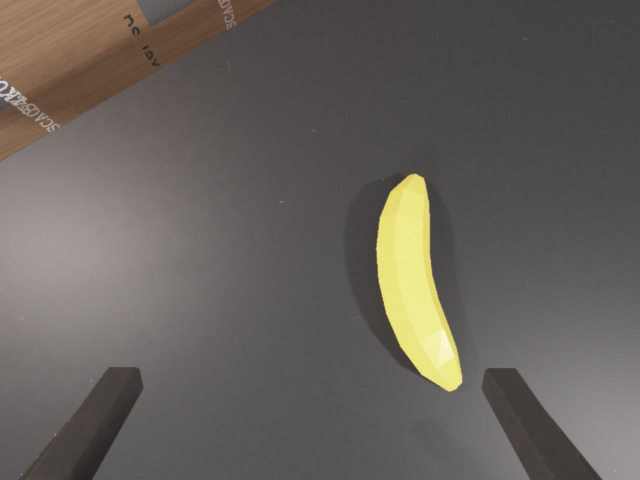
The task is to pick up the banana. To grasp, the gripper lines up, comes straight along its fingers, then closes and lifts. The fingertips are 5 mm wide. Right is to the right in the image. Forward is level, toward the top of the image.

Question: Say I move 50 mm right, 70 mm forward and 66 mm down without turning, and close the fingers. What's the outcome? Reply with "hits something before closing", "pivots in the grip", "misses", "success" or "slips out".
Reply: misses
